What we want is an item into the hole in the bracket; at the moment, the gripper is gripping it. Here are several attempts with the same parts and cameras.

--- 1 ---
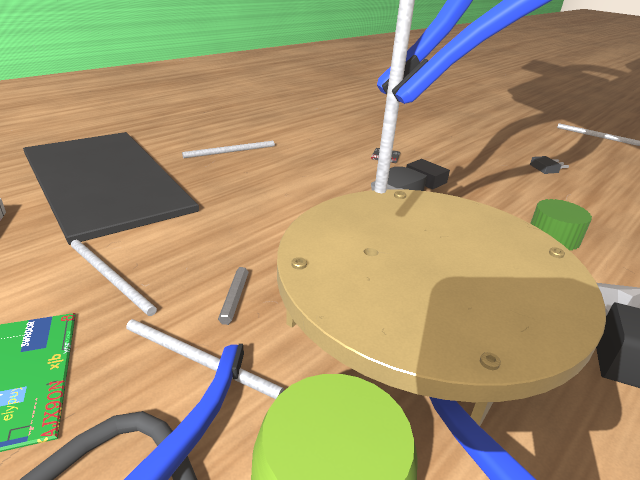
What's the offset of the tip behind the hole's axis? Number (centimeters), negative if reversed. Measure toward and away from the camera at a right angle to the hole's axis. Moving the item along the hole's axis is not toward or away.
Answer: +0.14
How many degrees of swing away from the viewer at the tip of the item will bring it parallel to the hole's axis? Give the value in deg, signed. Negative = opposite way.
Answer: 0
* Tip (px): (380, 190)
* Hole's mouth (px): (370, 252)

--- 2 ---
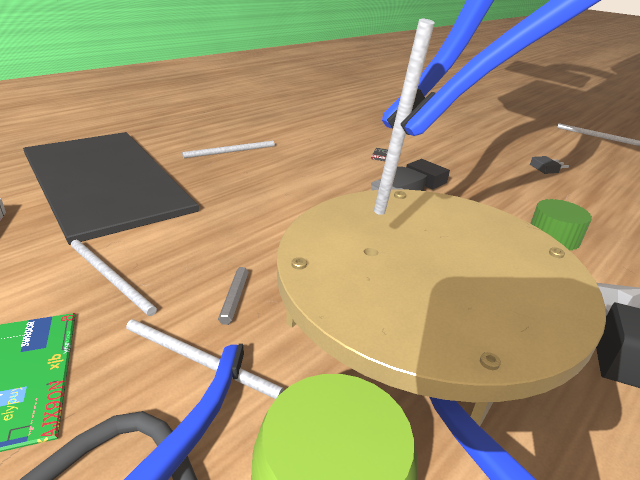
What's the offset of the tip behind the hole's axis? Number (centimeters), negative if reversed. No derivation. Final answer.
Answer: +0.06
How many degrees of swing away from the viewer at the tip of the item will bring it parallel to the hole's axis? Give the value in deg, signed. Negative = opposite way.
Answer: -9
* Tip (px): (379, 210)
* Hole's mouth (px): (370, 252)
